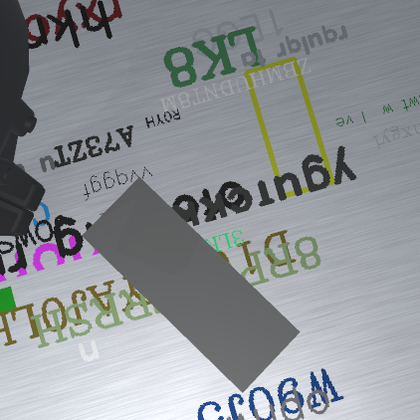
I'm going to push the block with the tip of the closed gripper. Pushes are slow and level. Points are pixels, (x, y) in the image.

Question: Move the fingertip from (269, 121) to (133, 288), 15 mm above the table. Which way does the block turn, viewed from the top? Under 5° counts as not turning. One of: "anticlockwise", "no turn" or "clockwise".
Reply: anticlockwise
